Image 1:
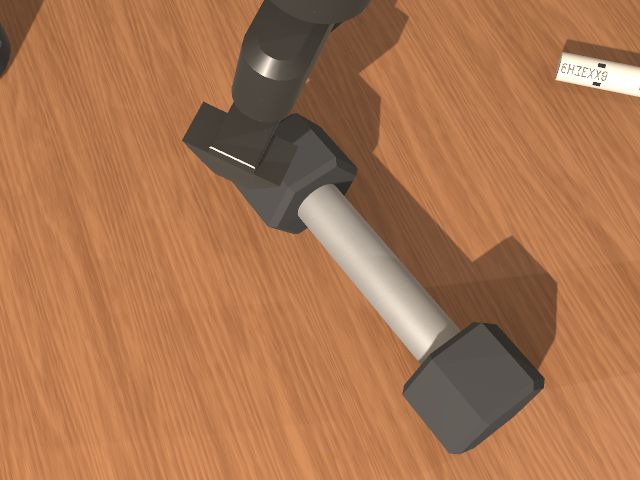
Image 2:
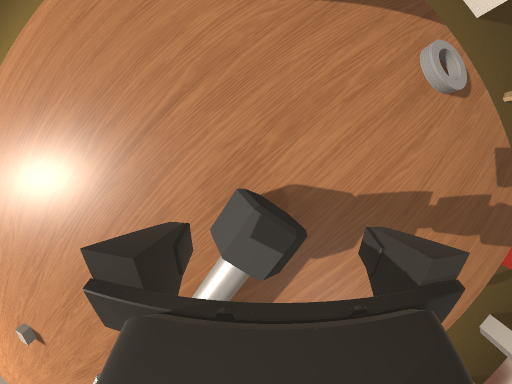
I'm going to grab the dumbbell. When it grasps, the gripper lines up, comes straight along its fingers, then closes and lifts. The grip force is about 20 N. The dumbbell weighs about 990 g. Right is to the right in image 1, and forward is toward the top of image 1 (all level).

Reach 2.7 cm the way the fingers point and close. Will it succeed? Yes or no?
No
